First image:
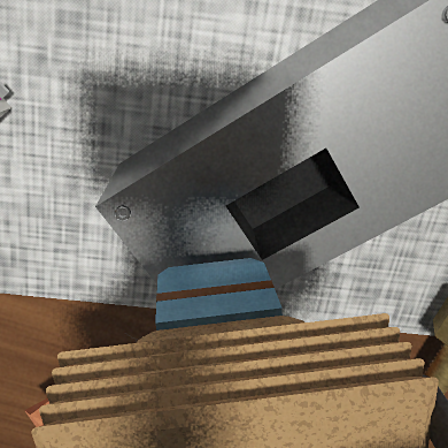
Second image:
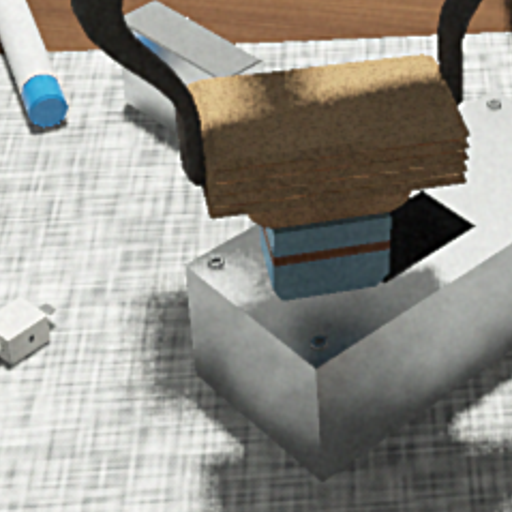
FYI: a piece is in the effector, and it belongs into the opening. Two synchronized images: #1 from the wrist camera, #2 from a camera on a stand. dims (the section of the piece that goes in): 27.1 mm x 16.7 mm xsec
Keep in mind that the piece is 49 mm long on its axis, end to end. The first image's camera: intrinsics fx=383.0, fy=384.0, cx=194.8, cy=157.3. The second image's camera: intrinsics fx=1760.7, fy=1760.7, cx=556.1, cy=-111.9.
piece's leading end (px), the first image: (211, 284)
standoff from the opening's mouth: 7.6 mm
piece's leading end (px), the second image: (323, 274)
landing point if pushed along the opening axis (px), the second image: (324, 299)
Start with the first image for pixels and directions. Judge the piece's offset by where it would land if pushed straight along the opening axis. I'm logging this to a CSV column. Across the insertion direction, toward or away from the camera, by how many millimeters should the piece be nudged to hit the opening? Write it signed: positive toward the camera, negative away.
12.6
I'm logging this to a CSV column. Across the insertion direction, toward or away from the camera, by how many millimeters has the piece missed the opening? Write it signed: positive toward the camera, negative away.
-12.6
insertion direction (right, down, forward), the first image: [0.00, -0.31, 0.95]
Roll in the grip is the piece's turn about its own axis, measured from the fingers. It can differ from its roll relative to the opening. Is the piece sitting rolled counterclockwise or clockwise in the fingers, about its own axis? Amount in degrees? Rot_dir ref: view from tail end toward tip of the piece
clockwise, 11°
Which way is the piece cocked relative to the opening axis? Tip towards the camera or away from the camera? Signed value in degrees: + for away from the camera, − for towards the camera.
-1
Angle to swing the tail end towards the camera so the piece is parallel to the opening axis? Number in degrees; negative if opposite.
1
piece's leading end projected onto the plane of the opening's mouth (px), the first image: (210, 267)
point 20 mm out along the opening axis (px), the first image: (314, 245)
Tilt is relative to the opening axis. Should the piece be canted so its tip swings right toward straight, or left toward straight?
Right
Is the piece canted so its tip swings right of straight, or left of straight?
Left
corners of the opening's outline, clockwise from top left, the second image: (330, 244), (422, 189), (477, 226), (384, 283)
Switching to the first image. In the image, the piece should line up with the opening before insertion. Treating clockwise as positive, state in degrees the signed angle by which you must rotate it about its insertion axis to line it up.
-27°
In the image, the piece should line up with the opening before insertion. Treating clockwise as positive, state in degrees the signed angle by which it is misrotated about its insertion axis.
+27°
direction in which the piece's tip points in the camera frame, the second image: [-0.08, 0.88, 0.47]
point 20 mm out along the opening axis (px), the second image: (402, 171)
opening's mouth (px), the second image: (404, 235)
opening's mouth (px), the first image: (292, 206)
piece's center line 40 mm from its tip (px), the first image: (235, 430)
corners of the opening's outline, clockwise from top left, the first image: (225, 205), (326, 147), (359, 207), (262, 260)
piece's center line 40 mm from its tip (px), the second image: (326, 138)
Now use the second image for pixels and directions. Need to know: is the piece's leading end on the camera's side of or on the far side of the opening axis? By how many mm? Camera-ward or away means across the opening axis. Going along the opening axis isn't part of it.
camera's side, 21.9 mm
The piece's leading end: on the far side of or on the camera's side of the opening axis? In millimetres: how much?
camera's side, 21.9 mm
